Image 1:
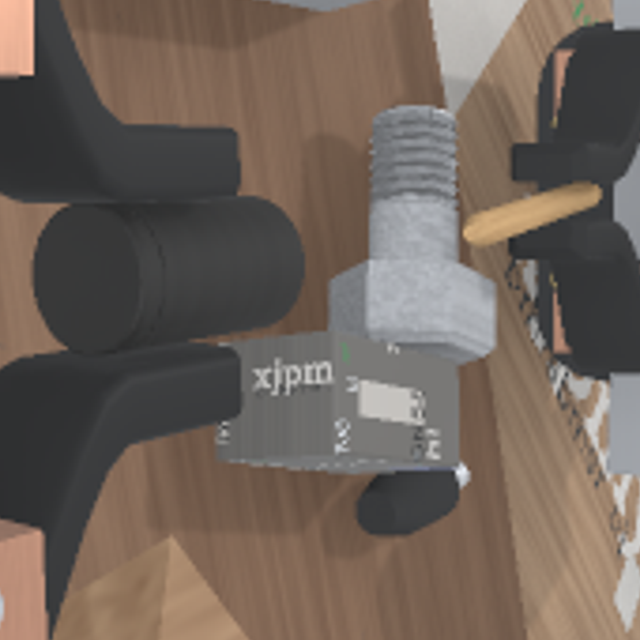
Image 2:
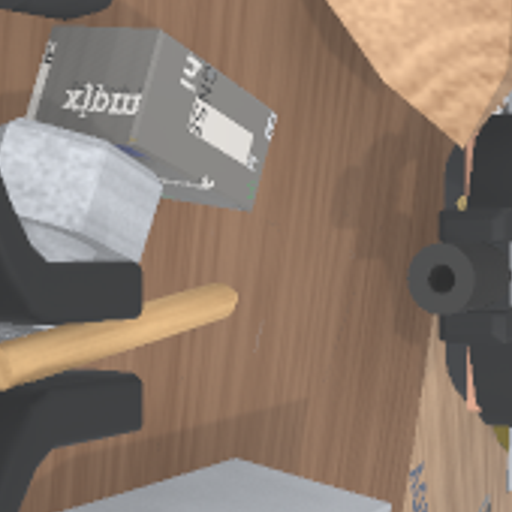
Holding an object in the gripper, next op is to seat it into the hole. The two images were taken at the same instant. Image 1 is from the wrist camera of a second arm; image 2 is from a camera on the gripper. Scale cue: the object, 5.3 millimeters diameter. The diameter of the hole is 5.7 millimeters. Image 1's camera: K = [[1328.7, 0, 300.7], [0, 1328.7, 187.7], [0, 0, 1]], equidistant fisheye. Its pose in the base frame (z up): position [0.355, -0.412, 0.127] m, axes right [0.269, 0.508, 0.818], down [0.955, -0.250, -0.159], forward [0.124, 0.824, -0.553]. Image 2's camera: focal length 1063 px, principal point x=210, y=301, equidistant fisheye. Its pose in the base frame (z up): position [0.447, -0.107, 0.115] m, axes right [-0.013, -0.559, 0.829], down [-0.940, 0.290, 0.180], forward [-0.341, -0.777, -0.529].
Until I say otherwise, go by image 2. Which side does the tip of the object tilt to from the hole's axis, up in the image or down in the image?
up

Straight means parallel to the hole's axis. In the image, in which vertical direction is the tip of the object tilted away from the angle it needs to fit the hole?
Up

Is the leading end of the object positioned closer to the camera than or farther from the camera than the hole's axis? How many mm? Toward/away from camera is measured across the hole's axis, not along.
farther, 7.4 mm

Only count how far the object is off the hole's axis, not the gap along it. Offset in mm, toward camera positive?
-7.4 mm

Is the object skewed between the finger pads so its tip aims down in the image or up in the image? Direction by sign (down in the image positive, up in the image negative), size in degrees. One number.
-8
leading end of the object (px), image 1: x=469, y=233
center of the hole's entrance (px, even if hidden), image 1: x=249, y=262
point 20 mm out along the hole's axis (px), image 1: x=346, y=252
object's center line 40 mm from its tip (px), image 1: x=567, y=200
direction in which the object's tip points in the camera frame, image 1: [-0.55, 0.12, -0.82]
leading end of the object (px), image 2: x=231, y=296
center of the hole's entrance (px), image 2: x=440, y=279
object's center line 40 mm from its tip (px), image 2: x=53, y=350
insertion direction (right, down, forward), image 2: [0.54, -0.06, 0.84]
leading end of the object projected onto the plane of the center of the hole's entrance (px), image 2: x=406, y=278
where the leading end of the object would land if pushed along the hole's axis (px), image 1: x=196, y=260
